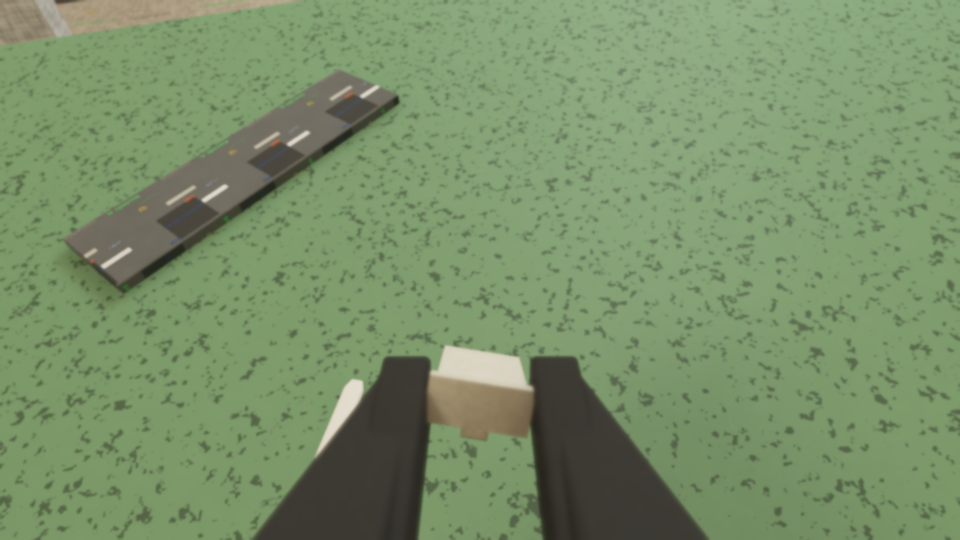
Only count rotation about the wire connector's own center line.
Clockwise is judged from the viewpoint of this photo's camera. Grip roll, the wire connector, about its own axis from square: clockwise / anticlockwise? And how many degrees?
Clockwise, 9.2°
